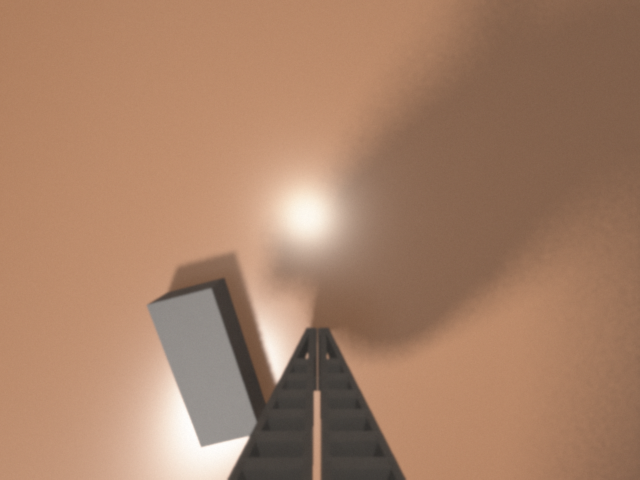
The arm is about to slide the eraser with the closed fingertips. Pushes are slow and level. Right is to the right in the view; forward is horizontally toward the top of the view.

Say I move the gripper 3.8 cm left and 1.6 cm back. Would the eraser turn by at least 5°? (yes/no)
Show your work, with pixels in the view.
The push goes from [317, 334] to [219, 372].
In the view, it goes mostly left.
The center of mass is at [212, 361].
The push's line passes below the center of mass.
Pushing left, below the center of mass, turns it clockwise.
Answer: yes

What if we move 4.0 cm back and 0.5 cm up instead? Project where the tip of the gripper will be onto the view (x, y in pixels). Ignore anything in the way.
[317, 438]
